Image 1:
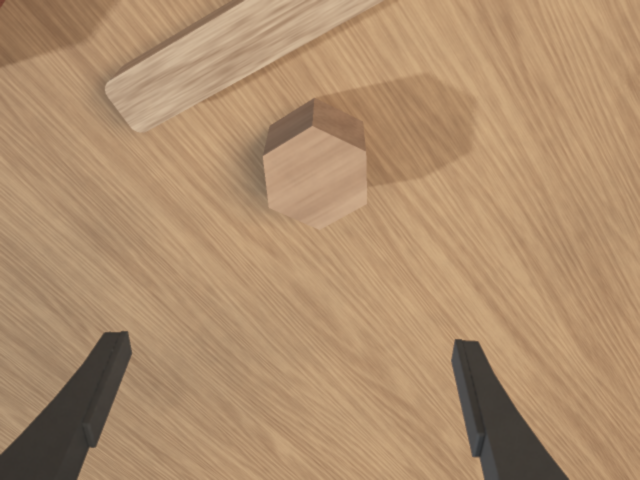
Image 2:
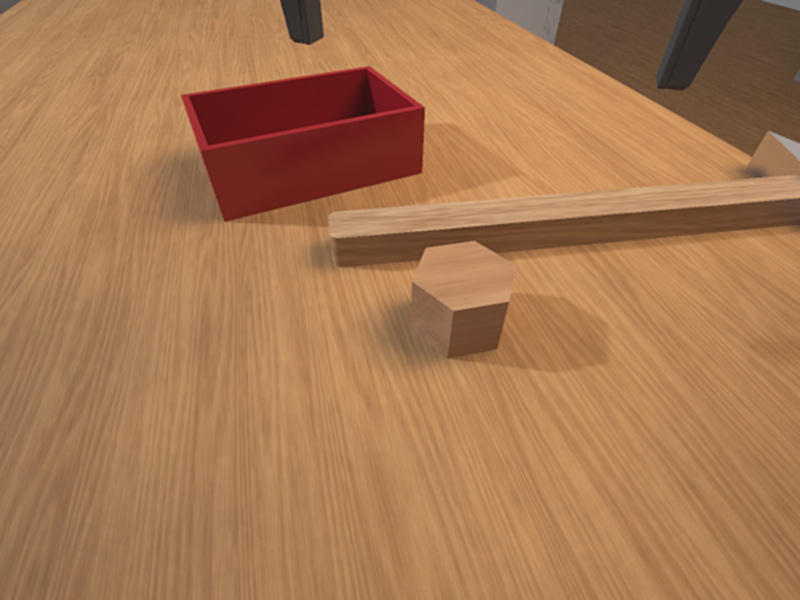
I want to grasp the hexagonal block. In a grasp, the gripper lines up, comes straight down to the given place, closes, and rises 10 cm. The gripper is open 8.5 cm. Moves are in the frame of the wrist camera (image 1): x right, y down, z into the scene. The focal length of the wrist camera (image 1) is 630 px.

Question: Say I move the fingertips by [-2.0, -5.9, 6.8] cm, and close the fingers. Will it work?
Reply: No.

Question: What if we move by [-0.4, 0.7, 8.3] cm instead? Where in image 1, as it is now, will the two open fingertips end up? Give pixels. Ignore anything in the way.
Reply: [184, 323] and [398, 329]

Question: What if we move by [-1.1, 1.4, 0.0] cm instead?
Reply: [88, 394] and [409, 402]

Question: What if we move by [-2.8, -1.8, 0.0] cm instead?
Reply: [26, 273] and [347, 281]

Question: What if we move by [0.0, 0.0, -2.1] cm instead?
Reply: [103, 355] and [471, 364]
